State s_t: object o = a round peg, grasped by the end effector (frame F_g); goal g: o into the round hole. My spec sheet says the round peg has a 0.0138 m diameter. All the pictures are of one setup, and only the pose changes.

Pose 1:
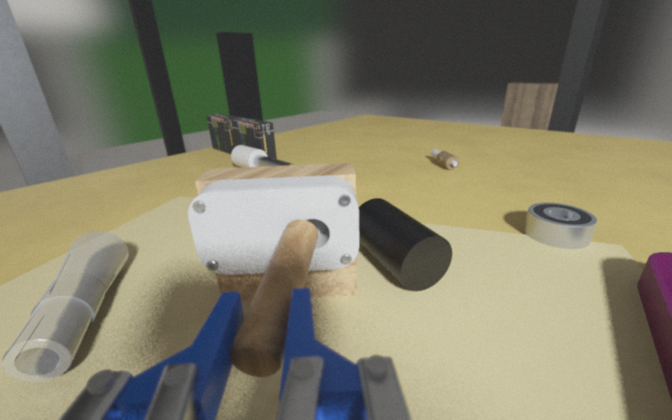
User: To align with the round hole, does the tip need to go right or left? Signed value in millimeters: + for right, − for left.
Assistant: 4.4

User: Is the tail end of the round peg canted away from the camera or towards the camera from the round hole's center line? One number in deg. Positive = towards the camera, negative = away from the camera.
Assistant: -8

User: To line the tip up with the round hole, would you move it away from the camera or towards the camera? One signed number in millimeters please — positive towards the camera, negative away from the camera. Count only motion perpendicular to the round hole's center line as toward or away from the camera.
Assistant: -1.2

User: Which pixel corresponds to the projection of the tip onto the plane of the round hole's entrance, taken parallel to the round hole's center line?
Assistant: x=302, y=230

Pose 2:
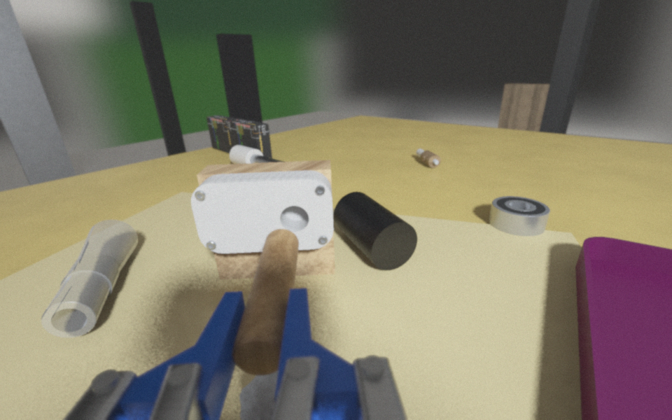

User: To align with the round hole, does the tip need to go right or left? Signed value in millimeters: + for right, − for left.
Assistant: 3.2

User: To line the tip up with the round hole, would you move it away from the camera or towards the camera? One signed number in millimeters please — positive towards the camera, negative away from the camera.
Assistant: -2.2

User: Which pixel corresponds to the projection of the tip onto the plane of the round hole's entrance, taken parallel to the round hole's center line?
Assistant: x=288, y=213

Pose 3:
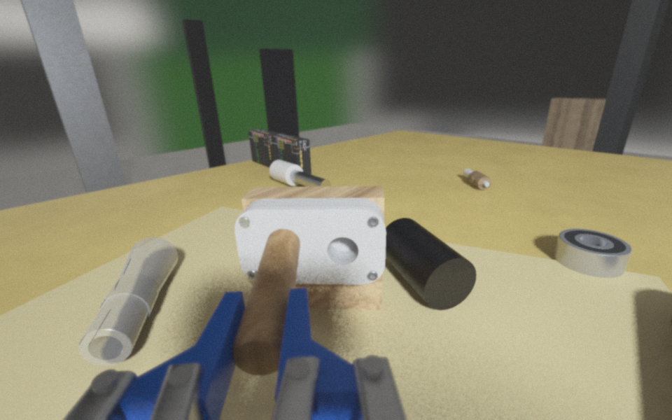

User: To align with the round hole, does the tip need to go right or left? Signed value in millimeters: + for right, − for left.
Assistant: 25.5

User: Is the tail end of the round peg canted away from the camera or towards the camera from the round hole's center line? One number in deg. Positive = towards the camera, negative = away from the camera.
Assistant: 0

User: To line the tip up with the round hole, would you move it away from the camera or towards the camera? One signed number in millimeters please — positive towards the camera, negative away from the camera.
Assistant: -3.3

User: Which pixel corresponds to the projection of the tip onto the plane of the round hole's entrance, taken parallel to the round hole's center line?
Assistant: x=289, y=230

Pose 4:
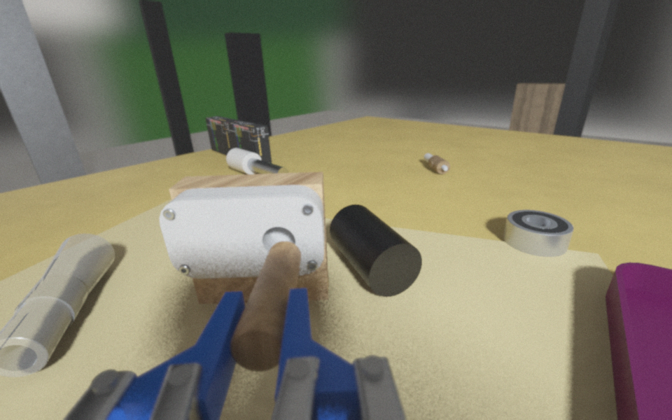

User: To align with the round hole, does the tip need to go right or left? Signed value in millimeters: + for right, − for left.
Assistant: -4.1

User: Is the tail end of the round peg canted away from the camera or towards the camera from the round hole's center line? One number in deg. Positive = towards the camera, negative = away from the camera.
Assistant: 9

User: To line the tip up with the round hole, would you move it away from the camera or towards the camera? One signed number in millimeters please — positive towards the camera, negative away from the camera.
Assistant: 2.6

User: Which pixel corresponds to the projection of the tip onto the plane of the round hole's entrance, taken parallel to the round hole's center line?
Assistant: x=286, y=248
